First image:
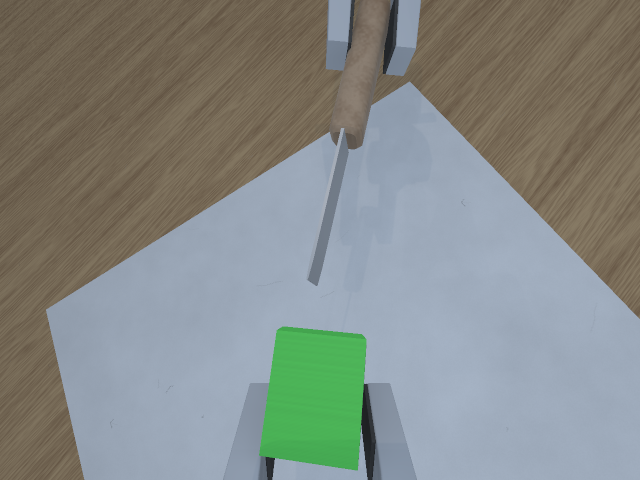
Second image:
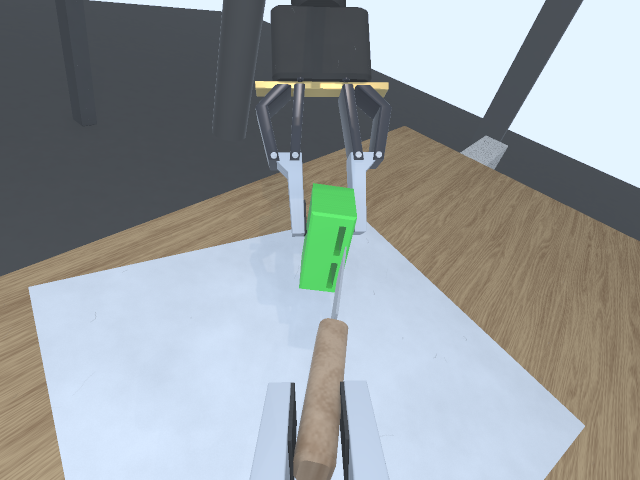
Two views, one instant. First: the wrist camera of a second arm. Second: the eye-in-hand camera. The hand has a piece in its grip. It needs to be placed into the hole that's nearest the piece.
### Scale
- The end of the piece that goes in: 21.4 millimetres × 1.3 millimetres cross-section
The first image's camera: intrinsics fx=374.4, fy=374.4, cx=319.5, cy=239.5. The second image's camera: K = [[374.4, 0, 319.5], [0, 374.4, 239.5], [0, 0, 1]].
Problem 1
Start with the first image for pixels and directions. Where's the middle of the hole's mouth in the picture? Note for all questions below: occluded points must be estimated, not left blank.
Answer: (309, 333)
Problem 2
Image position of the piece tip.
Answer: (312, 282)
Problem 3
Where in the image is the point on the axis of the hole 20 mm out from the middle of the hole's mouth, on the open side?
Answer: (315, 281)
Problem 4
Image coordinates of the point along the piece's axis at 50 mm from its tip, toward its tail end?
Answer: (339, 166)
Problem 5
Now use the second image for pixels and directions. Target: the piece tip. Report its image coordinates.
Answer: (342, 260)
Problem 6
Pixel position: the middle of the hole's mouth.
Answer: (339, 241)
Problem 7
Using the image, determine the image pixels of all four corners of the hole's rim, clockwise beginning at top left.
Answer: (339, 226), (346, 227), (339, 256), (333, 255)
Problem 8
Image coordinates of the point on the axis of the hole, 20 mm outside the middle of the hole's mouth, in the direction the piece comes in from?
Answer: (340, 261)
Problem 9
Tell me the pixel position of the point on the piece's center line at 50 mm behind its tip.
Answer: (334, 314)
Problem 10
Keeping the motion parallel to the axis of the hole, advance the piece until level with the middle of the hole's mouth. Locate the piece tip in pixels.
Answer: (341, 241)
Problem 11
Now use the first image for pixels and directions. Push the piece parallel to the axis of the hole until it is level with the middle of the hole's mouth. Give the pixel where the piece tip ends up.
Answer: (306, 332)
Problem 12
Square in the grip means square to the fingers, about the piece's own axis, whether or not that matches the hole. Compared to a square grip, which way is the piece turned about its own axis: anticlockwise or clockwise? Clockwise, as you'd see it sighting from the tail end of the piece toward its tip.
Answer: Clockwise
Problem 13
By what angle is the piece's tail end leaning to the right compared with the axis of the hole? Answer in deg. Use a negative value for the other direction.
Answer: 6.5
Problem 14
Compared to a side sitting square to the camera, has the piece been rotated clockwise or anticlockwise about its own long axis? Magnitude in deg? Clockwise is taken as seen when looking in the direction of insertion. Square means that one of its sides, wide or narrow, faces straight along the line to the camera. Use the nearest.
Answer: Clockwise, 11.6°
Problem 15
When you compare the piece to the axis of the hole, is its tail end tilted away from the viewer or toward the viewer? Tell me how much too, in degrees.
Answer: Toward, 7.2°
